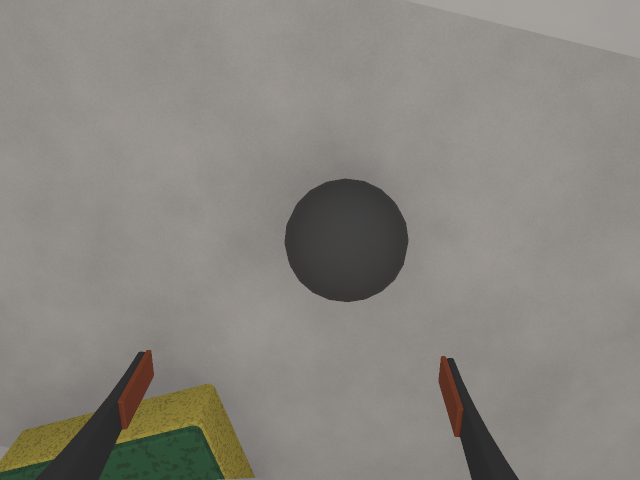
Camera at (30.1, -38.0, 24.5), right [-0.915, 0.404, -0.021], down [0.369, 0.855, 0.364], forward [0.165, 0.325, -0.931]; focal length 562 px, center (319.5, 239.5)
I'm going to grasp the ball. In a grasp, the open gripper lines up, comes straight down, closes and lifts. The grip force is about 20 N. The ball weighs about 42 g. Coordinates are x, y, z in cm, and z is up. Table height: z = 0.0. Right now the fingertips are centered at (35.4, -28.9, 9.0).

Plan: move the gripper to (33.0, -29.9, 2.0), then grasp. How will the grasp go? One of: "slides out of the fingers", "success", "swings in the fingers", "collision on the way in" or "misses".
success
